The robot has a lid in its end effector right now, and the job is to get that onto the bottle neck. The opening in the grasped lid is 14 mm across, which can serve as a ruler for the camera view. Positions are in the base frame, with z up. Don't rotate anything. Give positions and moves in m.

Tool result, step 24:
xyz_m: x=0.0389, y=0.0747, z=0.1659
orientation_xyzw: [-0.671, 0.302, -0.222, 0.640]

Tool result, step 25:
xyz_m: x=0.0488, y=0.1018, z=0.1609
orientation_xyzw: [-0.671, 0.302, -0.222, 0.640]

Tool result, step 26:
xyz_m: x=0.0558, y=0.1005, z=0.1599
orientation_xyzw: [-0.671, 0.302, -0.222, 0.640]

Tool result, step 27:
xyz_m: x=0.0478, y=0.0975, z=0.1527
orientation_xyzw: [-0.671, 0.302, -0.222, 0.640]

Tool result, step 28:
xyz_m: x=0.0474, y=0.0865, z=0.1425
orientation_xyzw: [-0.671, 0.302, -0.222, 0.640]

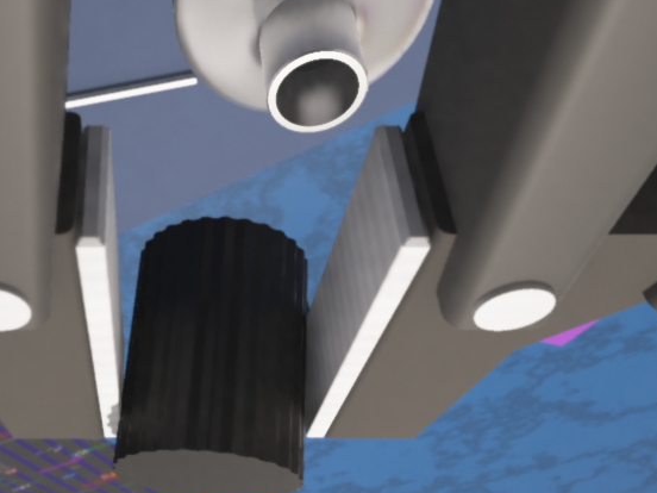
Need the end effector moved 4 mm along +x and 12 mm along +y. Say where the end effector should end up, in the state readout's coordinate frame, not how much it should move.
x=0.0514, y=0.0985, z=0.1425
